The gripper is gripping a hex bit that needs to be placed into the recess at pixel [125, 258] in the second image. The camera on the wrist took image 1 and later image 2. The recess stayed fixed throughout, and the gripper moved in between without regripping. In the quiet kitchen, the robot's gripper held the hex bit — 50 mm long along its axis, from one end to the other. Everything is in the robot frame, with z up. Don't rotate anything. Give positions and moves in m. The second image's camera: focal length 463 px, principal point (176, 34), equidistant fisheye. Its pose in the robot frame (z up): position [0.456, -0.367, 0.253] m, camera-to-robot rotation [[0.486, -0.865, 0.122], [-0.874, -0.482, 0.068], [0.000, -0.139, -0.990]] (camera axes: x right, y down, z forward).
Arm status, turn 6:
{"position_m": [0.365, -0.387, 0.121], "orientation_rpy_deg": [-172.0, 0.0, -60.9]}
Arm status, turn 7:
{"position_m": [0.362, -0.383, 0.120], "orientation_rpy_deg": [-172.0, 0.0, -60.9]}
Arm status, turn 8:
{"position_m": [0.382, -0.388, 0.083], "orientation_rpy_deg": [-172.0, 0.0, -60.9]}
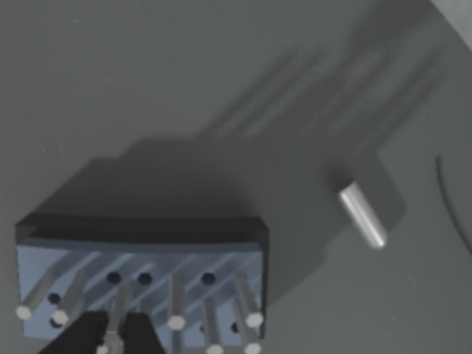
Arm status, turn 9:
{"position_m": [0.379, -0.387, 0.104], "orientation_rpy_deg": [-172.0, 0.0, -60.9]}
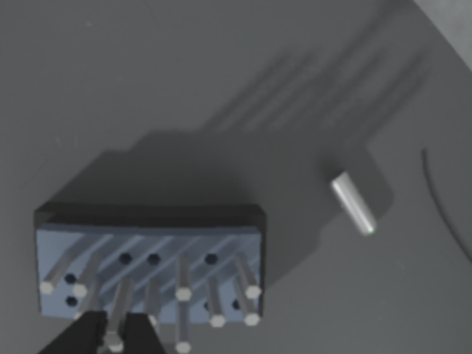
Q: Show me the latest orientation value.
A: [-172.0, 0.0, -60.9]
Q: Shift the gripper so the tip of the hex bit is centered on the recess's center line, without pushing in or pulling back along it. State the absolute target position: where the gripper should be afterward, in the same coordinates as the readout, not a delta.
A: [0.378, -0.383, 0.104]
